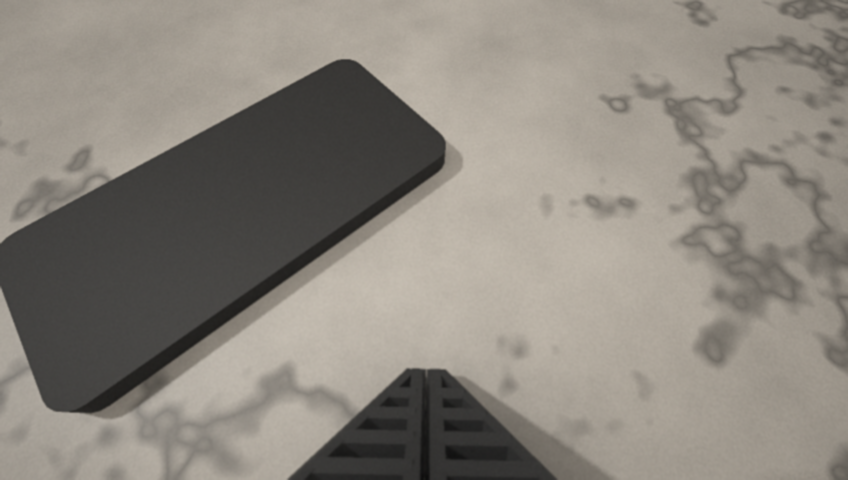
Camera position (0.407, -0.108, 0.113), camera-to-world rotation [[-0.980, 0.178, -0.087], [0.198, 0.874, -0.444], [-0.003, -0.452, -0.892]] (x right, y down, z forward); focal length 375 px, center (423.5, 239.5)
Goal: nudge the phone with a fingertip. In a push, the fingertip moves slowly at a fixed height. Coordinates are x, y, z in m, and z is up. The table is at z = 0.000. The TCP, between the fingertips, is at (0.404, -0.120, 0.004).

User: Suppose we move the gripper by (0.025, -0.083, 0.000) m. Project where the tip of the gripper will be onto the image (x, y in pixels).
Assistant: (313, 156)

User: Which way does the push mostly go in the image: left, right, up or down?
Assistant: up

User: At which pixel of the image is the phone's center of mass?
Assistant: (242, 200)

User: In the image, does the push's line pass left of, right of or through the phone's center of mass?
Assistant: Right of it

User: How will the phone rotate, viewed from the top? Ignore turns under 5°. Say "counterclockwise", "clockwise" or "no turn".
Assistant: counterclockwise
